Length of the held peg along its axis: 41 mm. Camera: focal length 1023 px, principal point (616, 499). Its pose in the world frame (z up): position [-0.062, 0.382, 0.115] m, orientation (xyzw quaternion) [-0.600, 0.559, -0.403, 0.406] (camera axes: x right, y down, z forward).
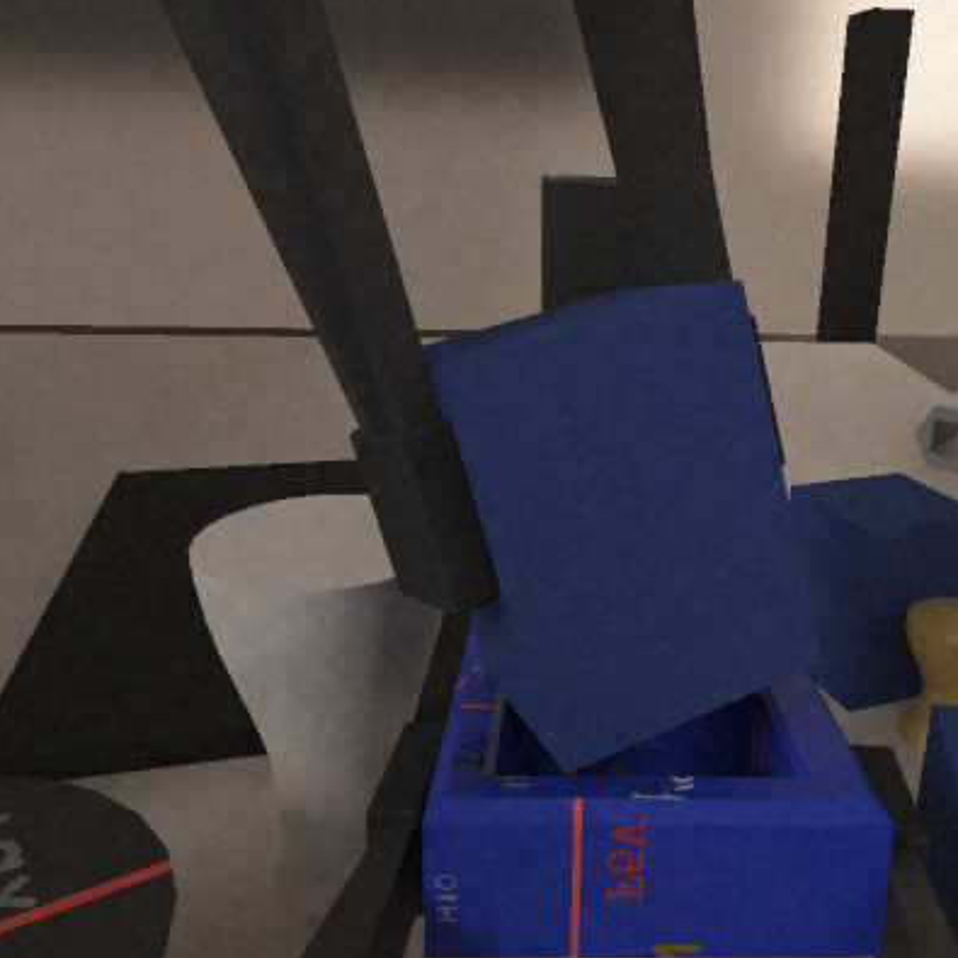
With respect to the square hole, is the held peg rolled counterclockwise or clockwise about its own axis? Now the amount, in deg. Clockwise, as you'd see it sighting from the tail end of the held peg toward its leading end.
19° counterclockwise
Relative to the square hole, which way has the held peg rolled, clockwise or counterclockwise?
Counterclockwise
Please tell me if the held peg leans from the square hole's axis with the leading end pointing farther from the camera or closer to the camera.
Farther
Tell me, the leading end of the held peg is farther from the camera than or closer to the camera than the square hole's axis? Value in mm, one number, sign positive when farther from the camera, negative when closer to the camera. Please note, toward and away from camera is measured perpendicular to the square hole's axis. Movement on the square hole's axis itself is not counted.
-2.0
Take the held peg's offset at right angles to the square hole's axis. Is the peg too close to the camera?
Yes.
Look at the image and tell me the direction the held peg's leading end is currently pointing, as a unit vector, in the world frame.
[-0.06, -0.27, -0.96]
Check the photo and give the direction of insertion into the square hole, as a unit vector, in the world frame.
[-0.10, 0.00, -0.99]
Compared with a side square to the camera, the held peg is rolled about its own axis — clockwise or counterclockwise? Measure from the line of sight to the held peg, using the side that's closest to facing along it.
Counterclockwise
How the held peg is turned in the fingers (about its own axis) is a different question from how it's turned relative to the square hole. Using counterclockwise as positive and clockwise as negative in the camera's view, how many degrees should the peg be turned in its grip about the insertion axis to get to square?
+13°
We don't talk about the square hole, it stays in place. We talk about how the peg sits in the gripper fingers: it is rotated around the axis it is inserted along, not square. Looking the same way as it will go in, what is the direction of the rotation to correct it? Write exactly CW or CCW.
CCW
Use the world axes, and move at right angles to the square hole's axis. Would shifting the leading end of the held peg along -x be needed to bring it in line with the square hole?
No
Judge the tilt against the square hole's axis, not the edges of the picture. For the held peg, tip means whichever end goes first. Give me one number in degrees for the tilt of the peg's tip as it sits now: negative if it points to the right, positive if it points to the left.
-16°
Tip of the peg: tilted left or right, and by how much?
Right by 16°
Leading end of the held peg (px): (643, 669)
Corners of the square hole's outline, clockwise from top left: (510, 649), (746, 652), (798, 772), (493, 770)
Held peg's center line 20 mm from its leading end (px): (600, 506)
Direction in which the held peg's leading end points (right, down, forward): [0.24, 0.93, 0.26]
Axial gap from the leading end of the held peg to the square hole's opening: 5.2 mm
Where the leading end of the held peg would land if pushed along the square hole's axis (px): (641, 711)
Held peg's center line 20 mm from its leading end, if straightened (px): (650, 500)
